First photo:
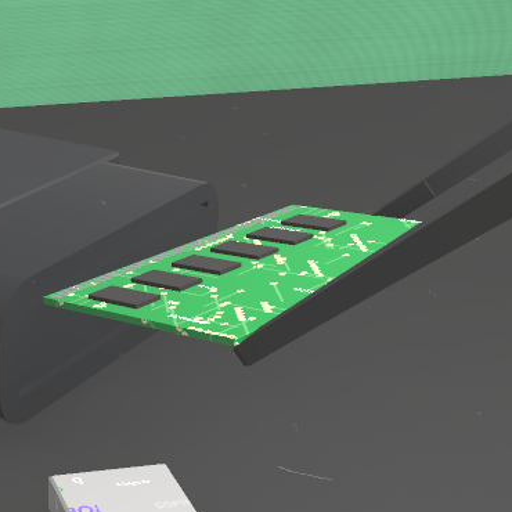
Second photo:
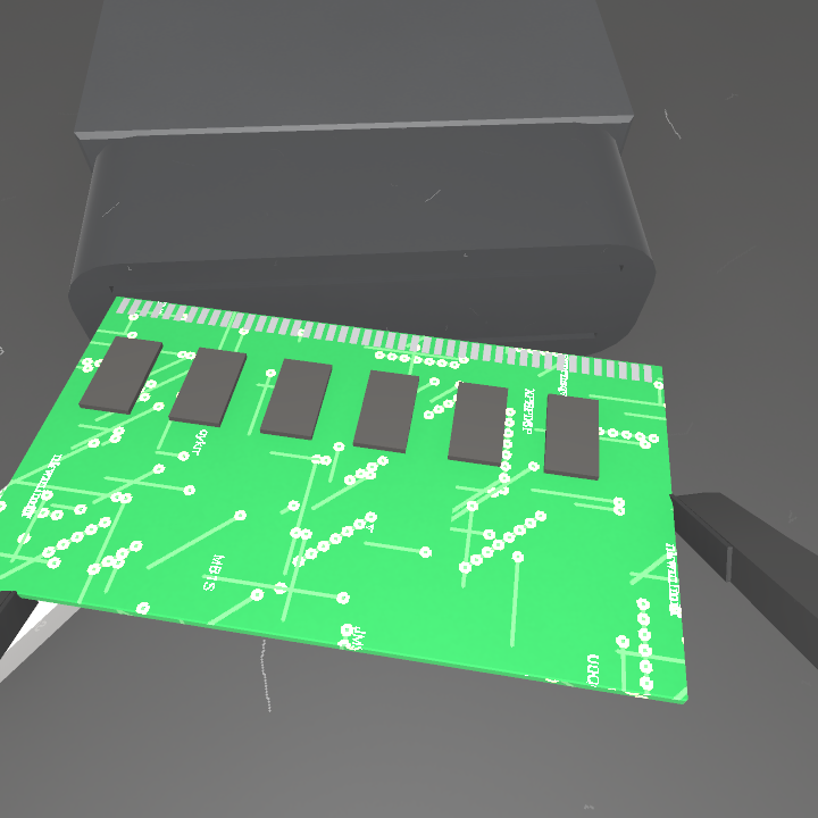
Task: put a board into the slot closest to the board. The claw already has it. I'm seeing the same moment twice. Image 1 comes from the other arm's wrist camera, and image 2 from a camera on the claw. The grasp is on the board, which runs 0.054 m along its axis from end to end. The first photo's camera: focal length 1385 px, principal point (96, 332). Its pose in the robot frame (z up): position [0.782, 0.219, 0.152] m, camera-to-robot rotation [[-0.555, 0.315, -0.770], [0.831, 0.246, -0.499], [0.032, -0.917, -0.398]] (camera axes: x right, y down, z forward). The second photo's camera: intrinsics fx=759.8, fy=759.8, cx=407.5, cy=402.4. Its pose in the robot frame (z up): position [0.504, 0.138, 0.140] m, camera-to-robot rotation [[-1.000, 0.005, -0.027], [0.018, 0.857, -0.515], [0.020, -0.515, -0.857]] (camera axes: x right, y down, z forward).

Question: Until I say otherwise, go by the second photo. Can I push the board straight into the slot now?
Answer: No. Tilt the board's rear end 13 degrees right and 8 degrees farther from the camera, pivoting on its leading end. Shift the board 1.3 mm left and 3.0 mm farther from the camera. Then slide it straight in.
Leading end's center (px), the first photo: (178, 249)
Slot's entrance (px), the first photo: (124, 250)
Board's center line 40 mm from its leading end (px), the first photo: (314, 272)
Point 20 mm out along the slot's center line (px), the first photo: (196, 267)
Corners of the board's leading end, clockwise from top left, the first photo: (50, 294), (286, 206), (286, 212), (50, 301)
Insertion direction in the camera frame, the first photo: [-0.86, -0.23, 0.46]
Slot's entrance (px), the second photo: (371, 279)
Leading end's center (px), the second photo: (382, 332)
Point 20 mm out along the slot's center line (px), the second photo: (376, 371)
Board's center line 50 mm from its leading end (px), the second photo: (314, 612)
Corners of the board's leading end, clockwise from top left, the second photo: (130, 297), (647, 363), (644, 370), (132, 304)
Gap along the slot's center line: 14.4 mm
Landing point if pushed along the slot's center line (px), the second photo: (377, 267)
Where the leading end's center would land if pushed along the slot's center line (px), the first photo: (127, 238)
